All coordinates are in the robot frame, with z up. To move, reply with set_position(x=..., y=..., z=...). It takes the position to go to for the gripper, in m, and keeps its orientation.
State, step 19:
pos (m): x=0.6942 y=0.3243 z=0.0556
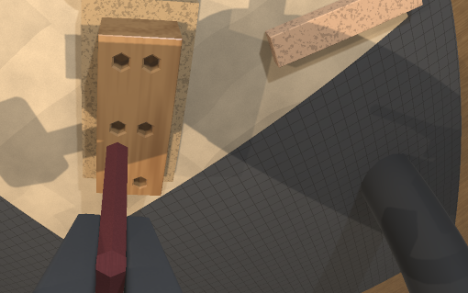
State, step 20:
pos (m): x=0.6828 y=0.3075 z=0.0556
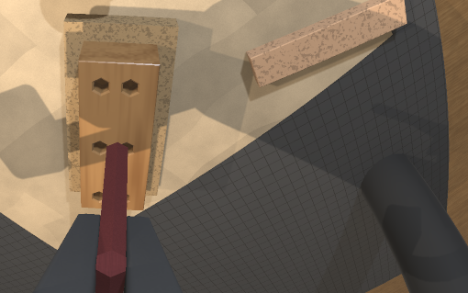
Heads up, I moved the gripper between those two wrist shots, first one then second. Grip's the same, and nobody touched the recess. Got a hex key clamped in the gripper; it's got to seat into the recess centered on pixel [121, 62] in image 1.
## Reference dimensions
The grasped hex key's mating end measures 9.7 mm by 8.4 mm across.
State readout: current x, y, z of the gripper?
x=0.6828 y=0.3075 z=0.0556
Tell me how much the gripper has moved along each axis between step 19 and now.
x=-0.0114 y=-0.0168 z=0.0000
